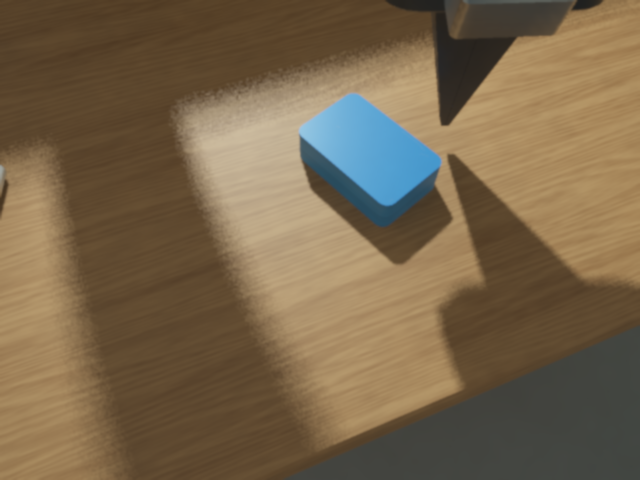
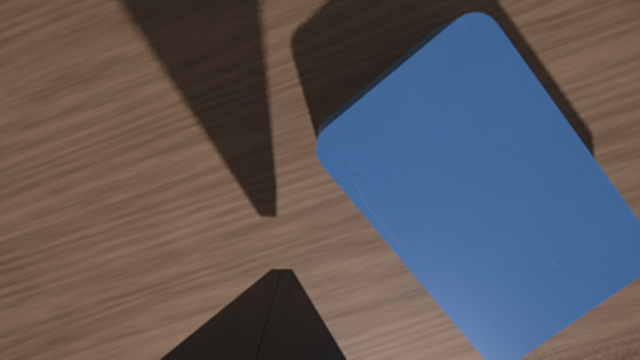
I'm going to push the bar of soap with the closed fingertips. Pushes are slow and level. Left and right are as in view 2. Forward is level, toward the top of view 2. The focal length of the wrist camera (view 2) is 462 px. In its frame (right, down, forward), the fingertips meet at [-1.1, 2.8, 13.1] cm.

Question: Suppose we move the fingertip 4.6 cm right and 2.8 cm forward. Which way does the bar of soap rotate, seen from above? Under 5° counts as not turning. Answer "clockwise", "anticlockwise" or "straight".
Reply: clockwise
